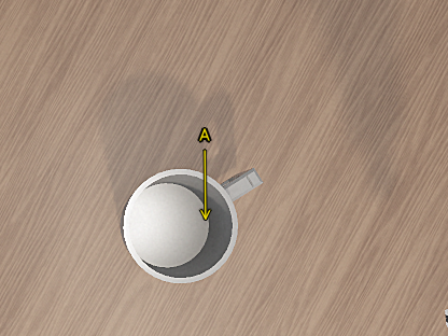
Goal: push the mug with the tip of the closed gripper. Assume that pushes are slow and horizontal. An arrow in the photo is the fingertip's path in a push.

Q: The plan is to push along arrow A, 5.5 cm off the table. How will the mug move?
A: It slides, and turns clockwise by about 20° (seen from above).
